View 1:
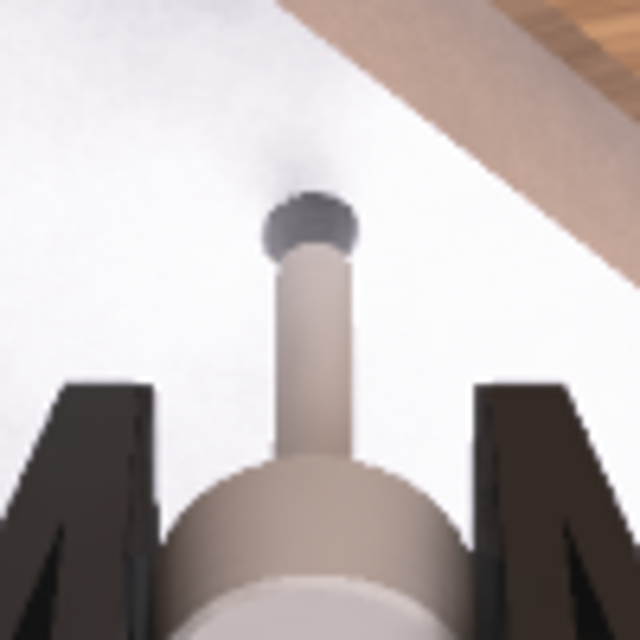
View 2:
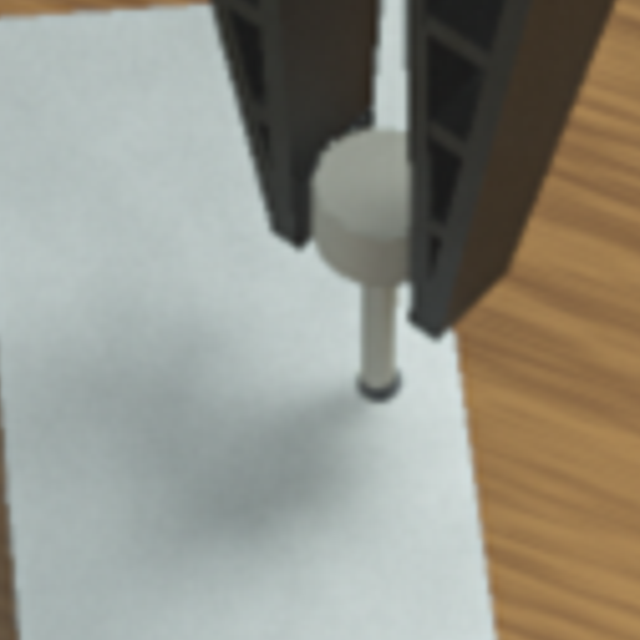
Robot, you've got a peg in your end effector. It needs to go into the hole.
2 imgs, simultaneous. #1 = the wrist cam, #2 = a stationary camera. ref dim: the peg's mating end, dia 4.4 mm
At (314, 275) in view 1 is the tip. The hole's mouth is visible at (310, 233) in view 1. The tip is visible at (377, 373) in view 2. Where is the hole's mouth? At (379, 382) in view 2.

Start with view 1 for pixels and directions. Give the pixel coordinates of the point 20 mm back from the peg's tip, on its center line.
(314, 476)

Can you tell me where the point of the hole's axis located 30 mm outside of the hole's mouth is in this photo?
(360, 572)

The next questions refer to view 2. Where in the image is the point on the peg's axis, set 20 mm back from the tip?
(380, 279)

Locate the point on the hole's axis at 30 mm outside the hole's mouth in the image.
(390, 263)

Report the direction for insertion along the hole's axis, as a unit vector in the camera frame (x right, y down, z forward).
[-0.10, 0.50, 0.86]

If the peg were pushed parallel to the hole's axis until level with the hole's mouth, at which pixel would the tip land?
(376, 385)

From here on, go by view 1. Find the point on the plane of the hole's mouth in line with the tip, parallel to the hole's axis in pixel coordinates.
(310, 242)

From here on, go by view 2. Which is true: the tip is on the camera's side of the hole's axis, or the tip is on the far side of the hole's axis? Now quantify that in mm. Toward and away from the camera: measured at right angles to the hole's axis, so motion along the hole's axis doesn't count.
0 mm

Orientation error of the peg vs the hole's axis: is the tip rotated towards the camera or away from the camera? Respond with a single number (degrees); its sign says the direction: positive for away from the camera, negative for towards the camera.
-6

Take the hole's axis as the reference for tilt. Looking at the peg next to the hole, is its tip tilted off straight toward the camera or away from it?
Its tip is tilted off toward the camera.

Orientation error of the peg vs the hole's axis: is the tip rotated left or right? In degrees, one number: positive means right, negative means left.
+2

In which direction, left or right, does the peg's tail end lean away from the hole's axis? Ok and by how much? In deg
2 degrees left

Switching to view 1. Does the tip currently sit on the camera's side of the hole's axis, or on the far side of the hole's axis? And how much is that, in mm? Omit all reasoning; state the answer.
1 mm to the far side

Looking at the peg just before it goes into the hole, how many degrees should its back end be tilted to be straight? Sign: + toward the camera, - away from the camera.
-5°

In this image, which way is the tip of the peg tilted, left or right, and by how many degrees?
Right, 4 degrees

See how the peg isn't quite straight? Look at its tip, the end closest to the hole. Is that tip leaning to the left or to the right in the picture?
Right
